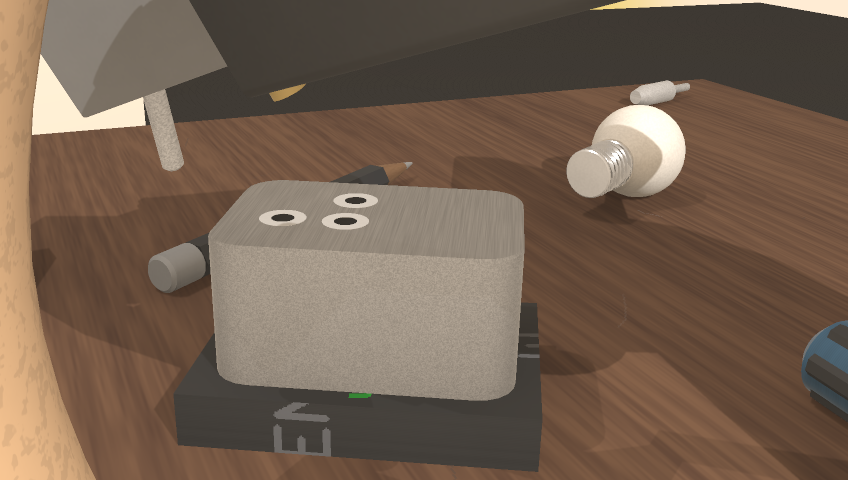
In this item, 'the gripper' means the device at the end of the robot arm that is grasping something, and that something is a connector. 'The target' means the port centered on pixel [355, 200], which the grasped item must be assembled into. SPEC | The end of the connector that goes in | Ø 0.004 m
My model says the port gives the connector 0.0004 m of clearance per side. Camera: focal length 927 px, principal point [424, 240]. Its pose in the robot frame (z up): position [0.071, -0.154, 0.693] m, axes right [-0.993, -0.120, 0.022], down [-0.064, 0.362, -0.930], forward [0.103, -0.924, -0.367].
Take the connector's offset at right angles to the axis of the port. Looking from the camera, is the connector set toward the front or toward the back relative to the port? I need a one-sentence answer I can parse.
It is set toward the front.
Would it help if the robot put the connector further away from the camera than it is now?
Yes
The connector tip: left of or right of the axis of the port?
left
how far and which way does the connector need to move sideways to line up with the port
35 mm right
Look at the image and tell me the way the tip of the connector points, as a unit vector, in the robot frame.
[-0.06, -0.26, -0.96]
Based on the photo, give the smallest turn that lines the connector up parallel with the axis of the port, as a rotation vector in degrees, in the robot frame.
[15, -3, 0]
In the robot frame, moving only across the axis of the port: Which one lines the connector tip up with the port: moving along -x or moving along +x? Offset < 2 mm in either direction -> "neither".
-x
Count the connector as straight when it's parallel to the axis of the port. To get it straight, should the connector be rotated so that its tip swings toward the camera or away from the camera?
Toward the camera
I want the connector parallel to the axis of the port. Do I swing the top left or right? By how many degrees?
8° right
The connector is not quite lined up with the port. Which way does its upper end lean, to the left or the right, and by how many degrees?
To the left, 8°
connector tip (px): [173, 167]
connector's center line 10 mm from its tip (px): [161, 119]
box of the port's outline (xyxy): [344, 197, 366, 204]
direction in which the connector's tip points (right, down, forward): [0.07, 0.80, 0.59]
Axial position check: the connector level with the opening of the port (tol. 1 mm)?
no
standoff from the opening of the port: 14 mm
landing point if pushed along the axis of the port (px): [179, 240]
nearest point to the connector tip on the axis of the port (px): [355, 135]
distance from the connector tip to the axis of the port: 40 mm
